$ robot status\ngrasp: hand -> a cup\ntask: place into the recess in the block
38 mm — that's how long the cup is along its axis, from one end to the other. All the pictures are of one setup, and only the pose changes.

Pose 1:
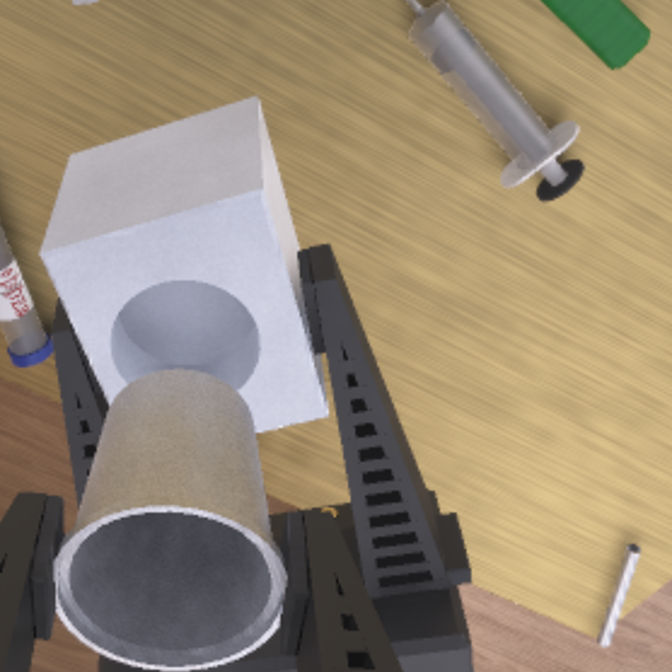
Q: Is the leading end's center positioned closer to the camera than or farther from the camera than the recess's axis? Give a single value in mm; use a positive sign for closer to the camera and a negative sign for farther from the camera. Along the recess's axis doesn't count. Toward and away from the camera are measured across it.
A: 0
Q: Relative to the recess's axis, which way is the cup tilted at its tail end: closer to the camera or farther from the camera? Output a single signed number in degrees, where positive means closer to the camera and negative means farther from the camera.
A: 0
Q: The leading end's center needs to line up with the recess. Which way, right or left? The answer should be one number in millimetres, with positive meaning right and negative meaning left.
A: 0
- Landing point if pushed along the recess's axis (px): (185, 347)

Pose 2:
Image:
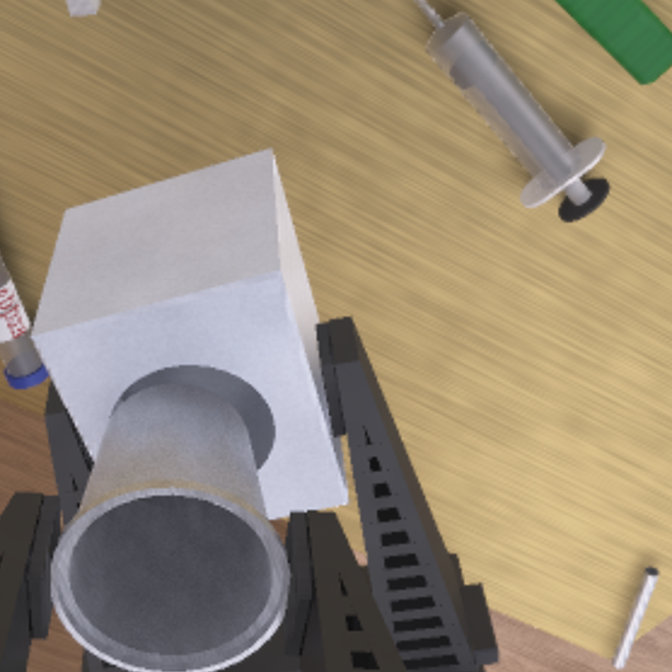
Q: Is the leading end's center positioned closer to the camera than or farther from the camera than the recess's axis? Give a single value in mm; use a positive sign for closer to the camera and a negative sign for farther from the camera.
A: -2
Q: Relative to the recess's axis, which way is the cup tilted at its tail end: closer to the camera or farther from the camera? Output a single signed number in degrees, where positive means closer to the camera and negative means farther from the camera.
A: 9
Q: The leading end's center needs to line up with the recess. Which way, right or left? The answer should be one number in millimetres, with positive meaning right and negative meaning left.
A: 3
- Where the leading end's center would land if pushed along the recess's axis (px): (176, 441)

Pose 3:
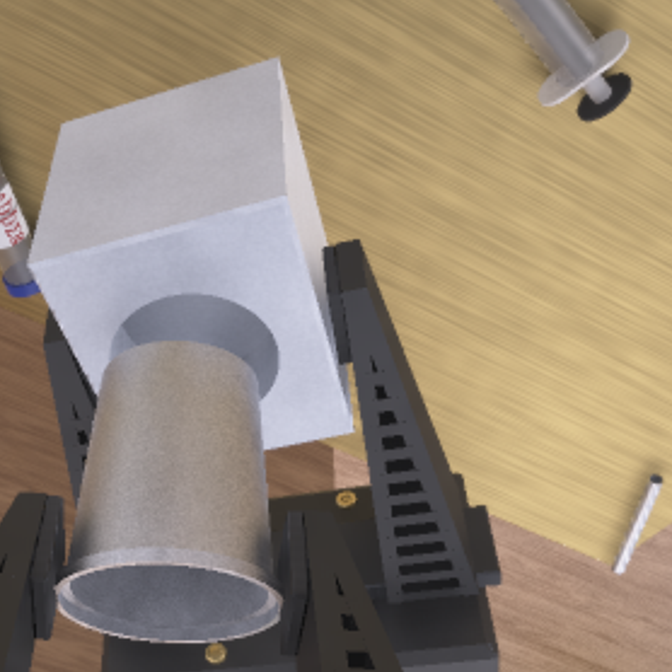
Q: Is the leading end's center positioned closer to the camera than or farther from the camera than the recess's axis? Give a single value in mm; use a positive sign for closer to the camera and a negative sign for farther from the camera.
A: 1
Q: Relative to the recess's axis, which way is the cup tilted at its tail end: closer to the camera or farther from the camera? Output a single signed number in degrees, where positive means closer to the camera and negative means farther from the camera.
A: -15
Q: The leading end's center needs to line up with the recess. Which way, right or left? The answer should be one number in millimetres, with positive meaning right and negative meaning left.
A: 2
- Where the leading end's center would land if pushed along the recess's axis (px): (181, 355)

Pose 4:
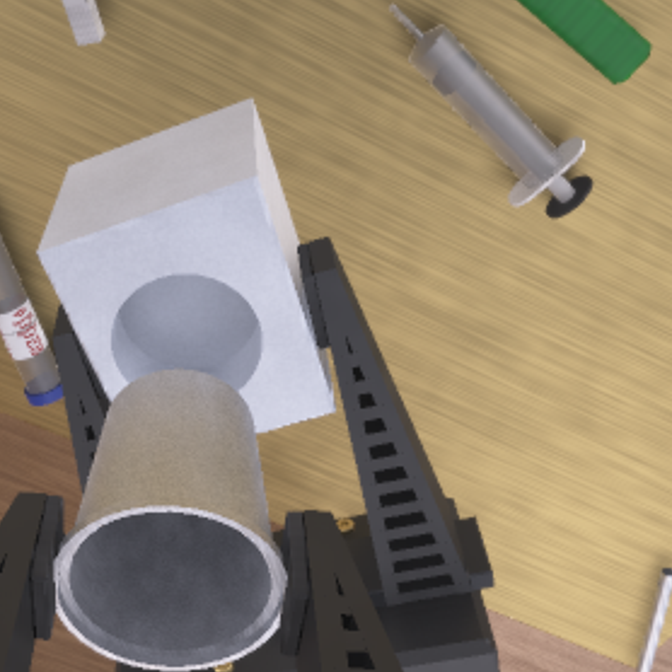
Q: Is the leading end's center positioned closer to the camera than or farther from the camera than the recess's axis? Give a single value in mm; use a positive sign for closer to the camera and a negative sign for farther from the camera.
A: -3
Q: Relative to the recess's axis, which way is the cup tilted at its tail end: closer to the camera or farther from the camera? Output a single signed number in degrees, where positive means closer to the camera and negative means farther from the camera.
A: -3
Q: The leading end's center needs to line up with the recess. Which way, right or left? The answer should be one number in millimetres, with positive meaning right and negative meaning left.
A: 0
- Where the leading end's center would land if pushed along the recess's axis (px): (185, 357)
